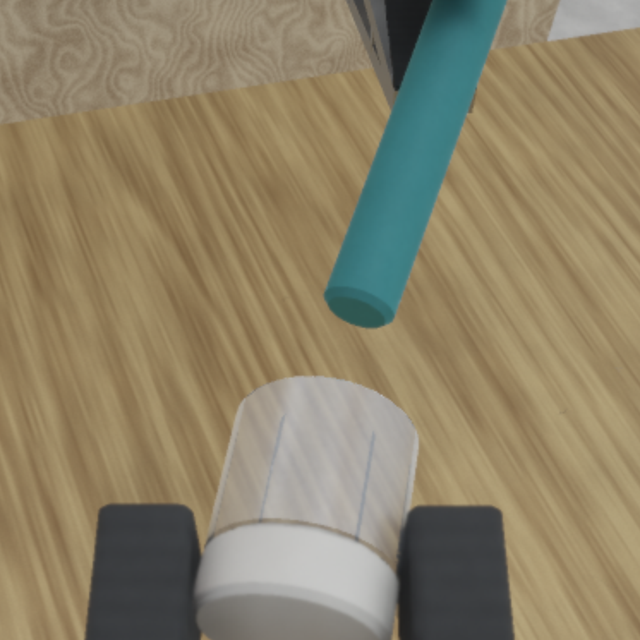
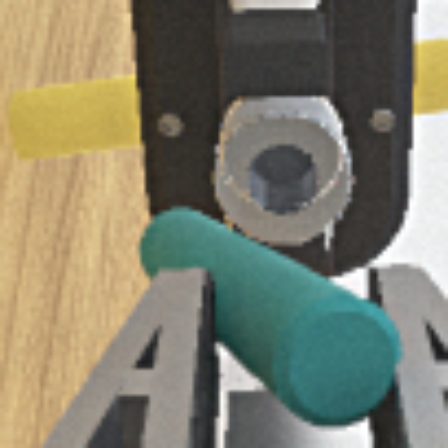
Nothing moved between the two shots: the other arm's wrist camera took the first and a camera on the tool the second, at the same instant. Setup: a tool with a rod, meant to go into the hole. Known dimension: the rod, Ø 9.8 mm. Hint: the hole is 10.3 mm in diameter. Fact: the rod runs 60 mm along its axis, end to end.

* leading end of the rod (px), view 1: (356, 313)
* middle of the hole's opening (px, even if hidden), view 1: (327, 432)
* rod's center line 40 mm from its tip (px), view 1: (449, 55)
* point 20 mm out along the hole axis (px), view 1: (353, 291)
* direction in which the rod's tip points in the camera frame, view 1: [-0.33, 0.93, -0.16]
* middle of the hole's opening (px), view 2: (283, 180)
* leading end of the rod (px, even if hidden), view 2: (178, 248)
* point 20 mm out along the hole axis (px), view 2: (285, 223)
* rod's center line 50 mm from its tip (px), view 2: (303, 337)
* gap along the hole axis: 28 mm
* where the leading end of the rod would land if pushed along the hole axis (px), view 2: (192, 183)
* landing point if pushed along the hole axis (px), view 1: (322, 494)

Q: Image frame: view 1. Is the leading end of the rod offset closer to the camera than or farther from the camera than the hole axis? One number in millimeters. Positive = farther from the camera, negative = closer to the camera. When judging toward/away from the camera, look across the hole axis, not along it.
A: 13

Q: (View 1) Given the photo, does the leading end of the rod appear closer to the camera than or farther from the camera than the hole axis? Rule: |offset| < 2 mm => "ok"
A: farther

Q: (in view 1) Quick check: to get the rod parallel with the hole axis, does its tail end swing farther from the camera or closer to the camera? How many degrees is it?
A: farther, 17 deg

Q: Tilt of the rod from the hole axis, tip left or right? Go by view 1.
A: left

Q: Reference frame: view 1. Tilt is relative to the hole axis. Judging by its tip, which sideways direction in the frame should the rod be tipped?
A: Right
